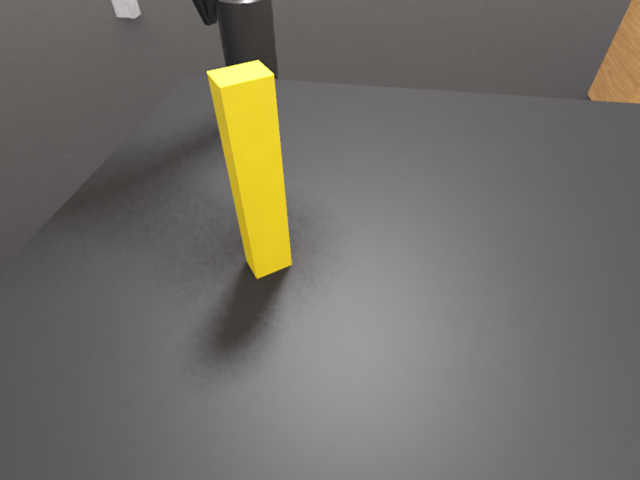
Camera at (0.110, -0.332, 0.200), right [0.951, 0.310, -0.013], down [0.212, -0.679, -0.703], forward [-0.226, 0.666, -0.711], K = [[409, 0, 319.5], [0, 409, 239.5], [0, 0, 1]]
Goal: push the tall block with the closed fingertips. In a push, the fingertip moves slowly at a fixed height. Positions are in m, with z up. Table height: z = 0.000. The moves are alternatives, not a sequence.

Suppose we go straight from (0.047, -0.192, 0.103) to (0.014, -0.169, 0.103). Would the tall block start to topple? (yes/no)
yes

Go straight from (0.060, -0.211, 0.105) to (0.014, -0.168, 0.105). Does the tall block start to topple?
Yes.
